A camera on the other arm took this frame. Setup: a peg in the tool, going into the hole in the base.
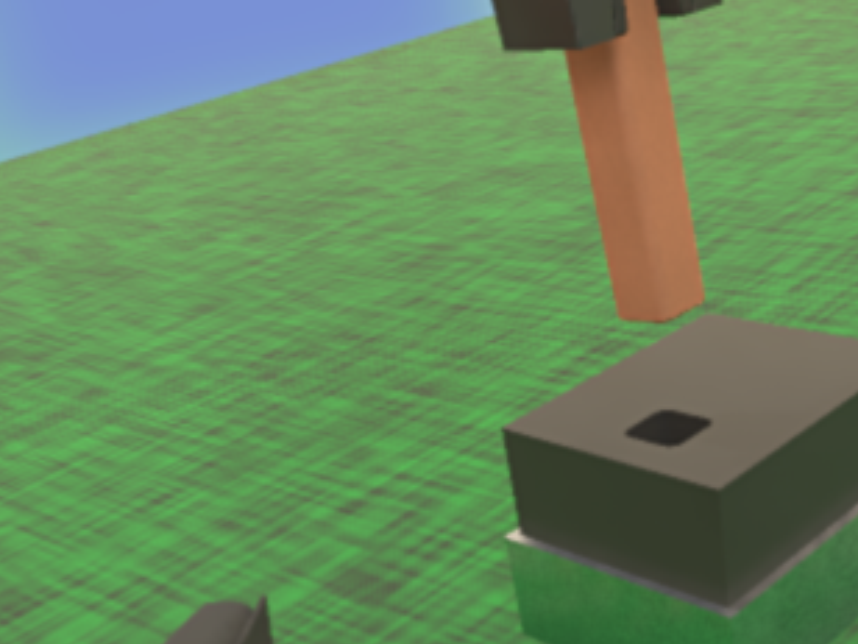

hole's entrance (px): (668, 427)
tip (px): (662, 311)
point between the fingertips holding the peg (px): (616, 27)
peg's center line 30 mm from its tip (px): (621, 93)
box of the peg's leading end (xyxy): [618, 299, 706, 323]
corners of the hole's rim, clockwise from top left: (618, 434), (662, 407), (718, 420), (674, 449)
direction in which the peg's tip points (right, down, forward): [0.21, 0.87, 0.46]
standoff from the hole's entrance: 18.5 mm
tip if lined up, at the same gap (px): (656, 310)
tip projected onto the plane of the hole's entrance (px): (673, 428)
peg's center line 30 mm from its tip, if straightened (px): (641, 91)

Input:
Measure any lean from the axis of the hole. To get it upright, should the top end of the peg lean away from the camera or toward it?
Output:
toward

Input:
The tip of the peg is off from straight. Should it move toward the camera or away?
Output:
away

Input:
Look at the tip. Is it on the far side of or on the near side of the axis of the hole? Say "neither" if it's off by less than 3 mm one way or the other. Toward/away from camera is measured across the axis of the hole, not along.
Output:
neither

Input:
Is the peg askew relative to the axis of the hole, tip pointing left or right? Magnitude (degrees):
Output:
right, 5°
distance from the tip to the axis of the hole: 0.9 mm
